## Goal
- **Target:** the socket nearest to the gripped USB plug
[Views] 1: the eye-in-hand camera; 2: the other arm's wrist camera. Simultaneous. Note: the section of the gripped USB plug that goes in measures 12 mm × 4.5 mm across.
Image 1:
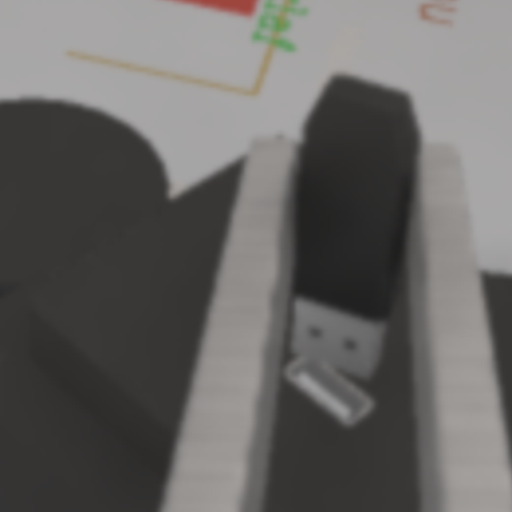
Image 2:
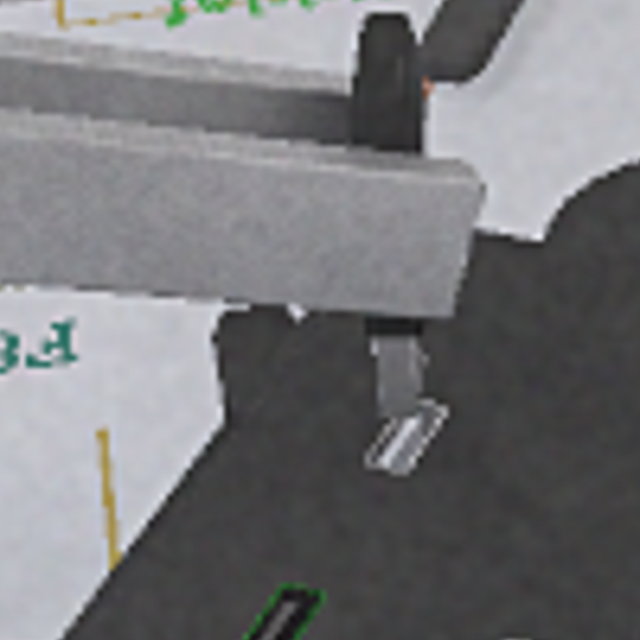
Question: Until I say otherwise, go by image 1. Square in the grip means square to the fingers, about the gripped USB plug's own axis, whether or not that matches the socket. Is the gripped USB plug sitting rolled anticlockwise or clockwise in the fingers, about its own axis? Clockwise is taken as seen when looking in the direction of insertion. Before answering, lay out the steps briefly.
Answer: Across its lower end, its midline runs from [296, 343] to [374, 370]
Square in the fingers, that would run from [293, 353] to [376, 359]
So it's rolled about 20° clockwise
=> Clockwise

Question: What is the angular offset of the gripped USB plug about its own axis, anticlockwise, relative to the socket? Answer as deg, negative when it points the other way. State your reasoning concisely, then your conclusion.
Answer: Across its lower end, its midline runs from [296, 343] to [374, 370]
Matched to the socket, that would run from [304, 334] to [366, 379]
So it's rolled about 20° anticlockwise
=> 20

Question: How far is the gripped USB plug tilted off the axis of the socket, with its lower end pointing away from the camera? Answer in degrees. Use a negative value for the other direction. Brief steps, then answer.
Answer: If it were straight, the gripped USB plug would be seen about 41° from end-on
It's seen about 44° from end-on
Its upper end leans 44 - 41 = 3° further from the camera, so its lower end points nearer to the camera
=> -3

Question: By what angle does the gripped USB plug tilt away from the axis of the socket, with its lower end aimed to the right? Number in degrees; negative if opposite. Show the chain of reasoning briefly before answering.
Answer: Lower end at [335, 356]
30 mm back along its center line: [354, 194]
If it were straight, that would be at [367, 203]
The difference has a component of 14.2 px to the left
At about 7.68 px/mm, that's 14.2 / 7.68 = 1.8 mm
Its upper end leans asin(1.8 / 30) = 3° that way, so its lower end points to the right
=> 3

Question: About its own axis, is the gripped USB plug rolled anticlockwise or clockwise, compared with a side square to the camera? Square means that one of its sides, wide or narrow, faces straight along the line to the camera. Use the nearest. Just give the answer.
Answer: Clockwise

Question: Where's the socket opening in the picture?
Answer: [328, 388]

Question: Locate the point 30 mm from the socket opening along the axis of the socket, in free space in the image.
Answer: [359, 242]

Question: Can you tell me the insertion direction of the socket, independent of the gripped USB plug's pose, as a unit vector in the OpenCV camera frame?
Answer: [-0.17, 0.76, 0.63]

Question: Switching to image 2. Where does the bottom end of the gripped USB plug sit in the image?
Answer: [402, 390]

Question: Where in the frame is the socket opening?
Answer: [406, 435]

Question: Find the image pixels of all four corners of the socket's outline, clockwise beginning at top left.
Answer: [409, 400], [445, 409], [404, 471], [367, 462]

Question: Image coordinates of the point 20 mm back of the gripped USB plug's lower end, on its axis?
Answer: [394, 247]

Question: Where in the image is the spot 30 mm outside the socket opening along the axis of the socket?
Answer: [387, 232]

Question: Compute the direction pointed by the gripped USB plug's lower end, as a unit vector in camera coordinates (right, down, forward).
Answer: [0.03, 0.75, 0.66]

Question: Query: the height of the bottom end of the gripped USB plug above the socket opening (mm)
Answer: 7.0

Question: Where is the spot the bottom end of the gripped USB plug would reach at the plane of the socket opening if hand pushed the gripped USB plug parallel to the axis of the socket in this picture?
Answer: [406, 435]

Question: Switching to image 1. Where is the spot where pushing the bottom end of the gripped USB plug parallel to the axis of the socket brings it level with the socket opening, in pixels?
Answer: [328, 388]

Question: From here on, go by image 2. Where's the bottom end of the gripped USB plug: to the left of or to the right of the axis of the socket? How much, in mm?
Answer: 0.0 mm

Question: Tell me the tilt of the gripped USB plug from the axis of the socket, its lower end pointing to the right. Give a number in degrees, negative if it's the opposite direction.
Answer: -2

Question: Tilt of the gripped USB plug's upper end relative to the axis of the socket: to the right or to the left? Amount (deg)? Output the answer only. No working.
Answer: 2° right
